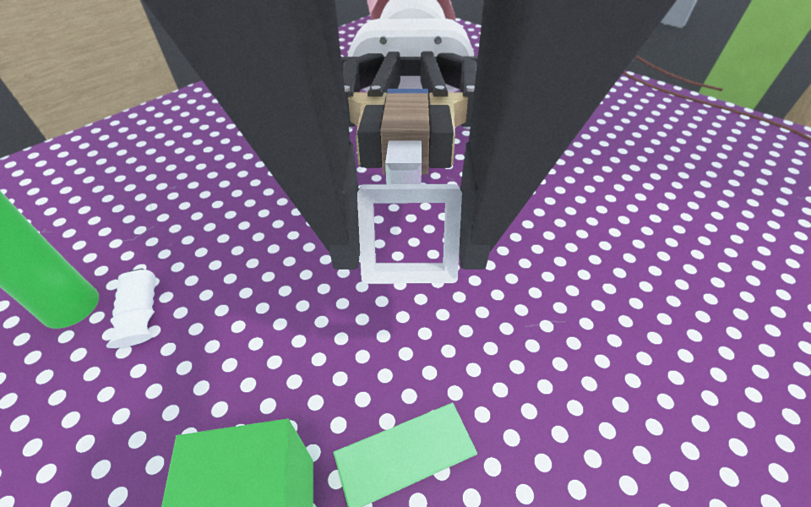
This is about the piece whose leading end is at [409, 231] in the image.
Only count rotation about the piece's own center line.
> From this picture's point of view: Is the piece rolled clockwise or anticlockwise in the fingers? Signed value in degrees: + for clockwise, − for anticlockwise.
0
